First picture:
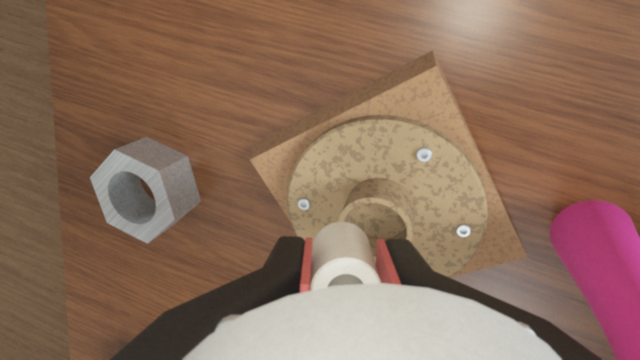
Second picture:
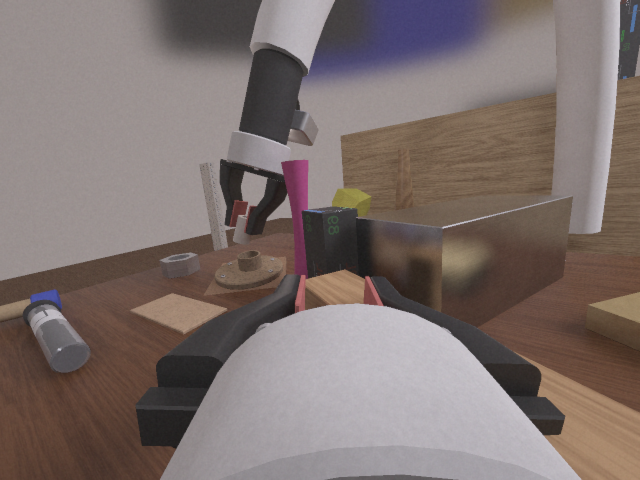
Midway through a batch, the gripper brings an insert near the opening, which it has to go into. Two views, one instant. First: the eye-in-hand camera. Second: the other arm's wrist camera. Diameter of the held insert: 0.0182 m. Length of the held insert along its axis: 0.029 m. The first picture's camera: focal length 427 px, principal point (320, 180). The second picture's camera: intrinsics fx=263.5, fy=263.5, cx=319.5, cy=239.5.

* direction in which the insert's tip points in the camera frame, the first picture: [0.01, -0.22, 0.98]
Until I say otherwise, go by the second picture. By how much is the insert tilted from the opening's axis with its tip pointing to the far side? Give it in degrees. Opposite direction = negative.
-1
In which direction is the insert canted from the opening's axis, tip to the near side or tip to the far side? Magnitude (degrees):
1 degree to the near side
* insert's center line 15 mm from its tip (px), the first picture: (343, 269)
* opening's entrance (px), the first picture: (374, 230)
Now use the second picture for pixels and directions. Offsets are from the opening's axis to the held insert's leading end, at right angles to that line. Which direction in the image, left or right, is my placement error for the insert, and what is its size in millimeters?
Left, 5.6 mm
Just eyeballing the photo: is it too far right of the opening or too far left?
It's too far left.
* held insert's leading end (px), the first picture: (341, 249)
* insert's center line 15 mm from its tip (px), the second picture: (244, 229)
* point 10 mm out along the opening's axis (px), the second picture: (247, 246)
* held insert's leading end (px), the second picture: (241, 241)
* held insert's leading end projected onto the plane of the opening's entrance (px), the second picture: (243, 253)
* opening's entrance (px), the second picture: (248, 254)
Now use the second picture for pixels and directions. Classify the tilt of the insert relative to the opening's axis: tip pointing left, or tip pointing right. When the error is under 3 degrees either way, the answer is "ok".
left
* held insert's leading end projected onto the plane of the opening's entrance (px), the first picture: (350, 224)
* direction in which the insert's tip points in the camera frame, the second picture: [-0.26, 0.95, 0.19]
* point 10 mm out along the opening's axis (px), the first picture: (369, 247)
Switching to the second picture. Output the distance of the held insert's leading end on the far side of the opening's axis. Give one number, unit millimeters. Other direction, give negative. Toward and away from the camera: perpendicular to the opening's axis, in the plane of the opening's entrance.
6.5
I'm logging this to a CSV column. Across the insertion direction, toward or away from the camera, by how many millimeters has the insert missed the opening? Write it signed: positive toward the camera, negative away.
-6.5
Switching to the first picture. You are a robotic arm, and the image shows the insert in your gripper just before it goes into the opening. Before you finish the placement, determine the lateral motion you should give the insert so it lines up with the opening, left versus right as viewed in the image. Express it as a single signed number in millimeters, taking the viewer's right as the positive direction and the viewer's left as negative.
+8.5 mm
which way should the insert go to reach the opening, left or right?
right
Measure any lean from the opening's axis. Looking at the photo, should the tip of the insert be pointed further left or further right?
It should be pointed further right.
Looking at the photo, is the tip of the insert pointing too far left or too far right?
It's pointing too far left.
